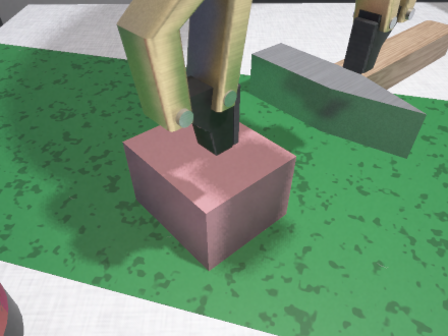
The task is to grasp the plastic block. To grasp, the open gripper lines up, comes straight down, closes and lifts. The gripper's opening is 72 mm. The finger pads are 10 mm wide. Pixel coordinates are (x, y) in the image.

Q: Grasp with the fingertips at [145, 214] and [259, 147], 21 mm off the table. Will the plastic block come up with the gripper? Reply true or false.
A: true
